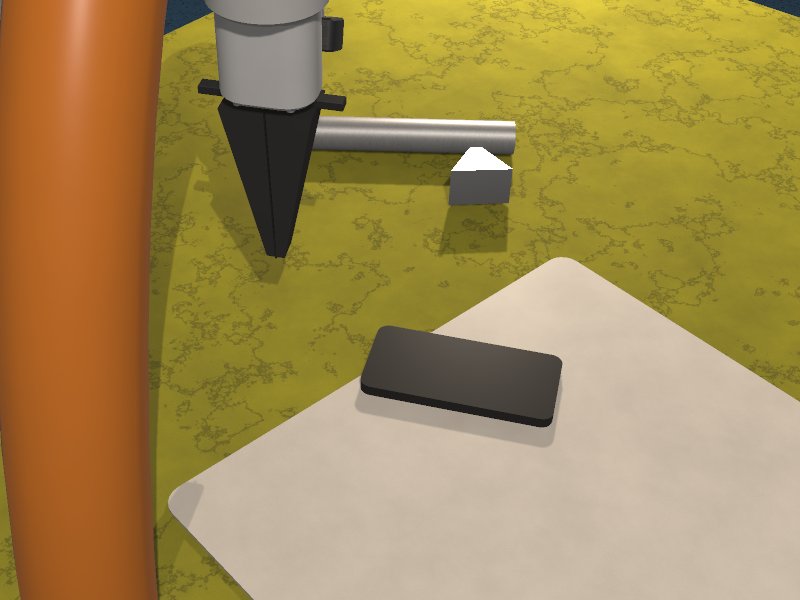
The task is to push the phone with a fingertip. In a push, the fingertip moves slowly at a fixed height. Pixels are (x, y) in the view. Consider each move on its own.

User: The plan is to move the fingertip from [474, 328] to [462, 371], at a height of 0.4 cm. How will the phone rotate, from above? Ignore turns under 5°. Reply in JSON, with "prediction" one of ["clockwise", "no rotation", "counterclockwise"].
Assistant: {"prediction": "no rotation"}

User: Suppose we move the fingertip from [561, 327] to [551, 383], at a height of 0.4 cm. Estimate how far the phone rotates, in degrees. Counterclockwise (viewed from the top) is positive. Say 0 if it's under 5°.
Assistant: -20

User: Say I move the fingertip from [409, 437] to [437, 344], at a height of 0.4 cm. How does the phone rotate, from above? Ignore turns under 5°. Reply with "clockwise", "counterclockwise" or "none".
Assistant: clockwise

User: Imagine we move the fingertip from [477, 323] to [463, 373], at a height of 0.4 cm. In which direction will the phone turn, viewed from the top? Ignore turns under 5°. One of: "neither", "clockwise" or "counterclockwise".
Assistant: neither

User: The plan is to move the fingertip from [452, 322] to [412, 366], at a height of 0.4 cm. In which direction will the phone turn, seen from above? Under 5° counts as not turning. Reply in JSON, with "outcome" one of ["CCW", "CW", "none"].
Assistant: {"outcome": "CCW"}

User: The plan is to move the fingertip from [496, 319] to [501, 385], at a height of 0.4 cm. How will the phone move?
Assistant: It slides, and turns clockwise by about 30° (seen from above).

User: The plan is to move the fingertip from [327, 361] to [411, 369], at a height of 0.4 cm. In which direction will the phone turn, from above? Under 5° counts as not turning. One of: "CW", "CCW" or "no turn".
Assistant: no turn

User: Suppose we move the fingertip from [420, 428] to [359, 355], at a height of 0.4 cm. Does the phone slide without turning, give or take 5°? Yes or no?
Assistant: No

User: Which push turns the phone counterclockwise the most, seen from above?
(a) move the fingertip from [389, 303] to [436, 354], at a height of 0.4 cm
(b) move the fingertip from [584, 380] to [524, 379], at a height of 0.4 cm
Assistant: (a)

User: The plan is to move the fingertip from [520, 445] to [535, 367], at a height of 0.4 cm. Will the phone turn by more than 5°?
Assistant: Yes.

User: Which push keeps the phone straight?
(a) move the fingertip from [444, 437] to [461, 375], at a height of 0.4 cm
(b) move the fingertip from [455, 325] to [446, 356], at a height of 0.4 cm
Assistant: (a)

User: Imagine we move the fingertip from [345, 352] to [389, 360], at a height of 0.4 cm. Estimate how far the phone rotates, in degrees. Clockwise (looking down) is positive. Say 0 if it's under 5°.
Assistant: 0
